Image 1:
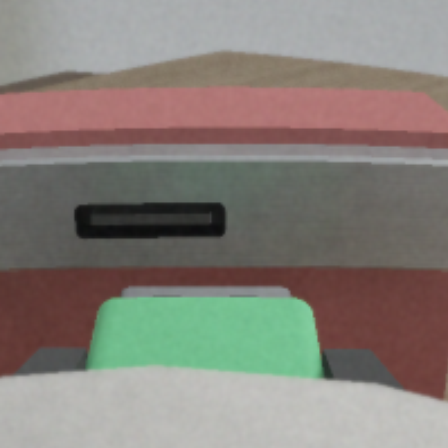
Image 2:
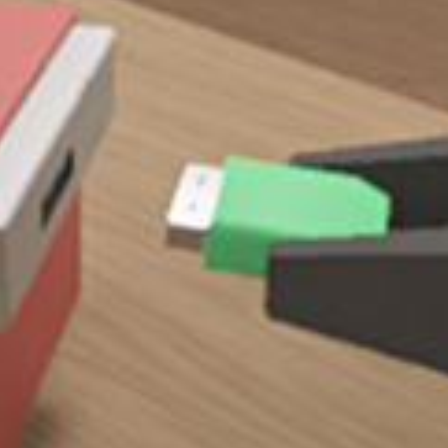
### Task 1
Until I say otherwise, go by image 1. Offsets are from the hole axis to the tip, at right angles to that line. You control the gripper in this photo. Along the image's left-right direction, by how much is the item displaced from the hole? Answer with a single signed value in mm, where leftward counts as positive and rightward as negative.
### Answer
-10.1 mm
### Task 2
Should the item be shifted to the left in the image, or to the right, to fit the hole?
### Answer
It should be shifted to the left.
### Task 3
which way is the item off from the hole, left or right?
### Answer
right
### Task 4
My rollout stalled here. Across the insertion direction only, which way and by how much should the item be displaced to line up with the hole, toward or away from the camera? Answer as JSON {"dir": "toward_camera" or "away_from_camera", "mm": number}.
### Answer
{"dir": "toward_camera", "mm": 4.5}
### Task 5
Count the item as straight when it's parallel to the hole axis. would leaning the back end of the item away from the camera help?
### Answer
no
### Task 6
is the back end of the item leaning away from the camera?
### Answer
yes
